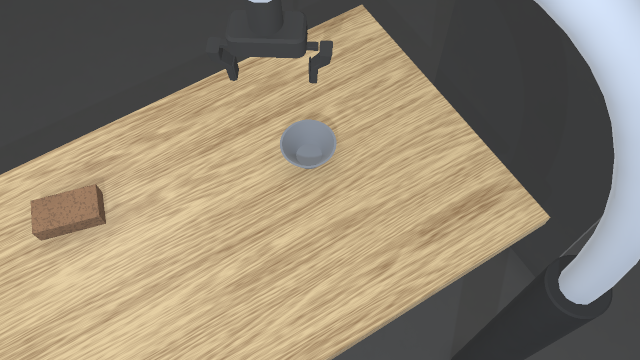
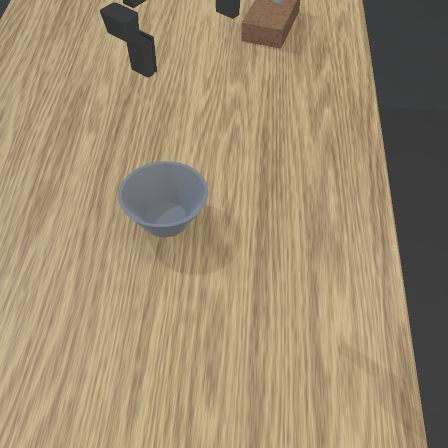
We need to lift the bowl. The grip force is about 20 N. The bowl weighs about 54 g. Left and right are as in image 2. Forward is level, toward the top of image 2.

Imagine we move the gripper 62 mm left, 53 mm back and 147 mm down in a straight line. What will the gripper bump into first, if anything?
Nothing
